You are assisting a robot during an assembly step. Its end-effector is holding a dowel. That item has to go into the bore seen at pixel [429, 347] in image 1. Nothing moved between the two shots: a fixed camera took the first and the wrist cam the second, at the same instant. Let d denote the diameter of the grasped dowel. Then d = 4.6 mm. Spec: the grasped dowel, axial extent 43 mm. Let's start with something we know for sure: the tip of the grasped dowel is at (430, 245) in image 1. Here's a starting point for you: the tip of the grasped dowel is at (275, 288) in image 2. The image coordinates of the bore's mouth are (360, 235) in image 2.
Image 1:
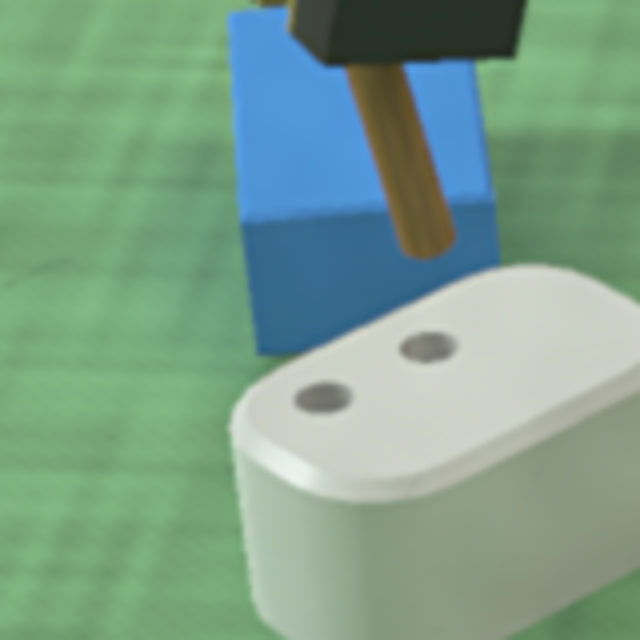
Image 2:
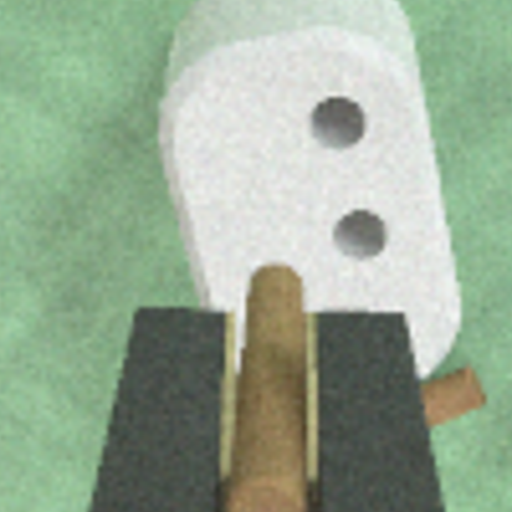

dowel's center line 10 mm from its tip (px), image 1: (398, 144)
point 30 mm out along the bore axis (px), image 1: (396, 24)
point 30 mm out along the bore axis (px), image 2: (375, 418)
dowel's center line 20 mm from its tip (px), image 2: (272, 374)
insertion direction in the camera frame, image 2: [-0.04, -0.49, 0.87]
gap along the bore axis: 1.4 cm
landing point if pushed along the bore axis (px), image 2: (276, 210)
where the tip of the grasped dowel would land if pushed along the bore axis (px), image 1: (445, 396)
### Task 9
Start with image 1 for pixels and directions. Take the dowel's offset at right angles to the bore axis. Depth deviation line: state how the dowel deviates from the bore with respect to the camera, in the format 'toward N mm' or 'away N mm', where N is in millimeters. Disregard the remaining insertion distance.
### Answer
toward 8 mm
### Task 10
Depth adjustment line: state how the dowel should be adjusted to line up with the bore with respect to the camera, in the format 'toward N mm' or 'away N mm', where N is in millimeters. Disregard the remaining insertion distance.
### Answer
away 8 mm
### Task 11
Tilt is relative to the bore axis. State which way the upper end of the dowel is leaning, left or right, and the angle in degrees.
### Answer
Left, 10 degrees
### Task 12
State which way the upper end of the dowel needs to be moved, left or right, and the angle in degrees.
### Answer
Right, 10 degrees
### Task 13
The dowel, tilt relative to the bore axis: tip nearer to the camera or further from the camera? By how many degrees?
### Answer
5° further
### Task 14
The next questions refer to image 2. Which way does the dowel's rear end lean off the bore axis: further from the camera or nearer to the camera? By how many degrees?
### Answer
11° nearer
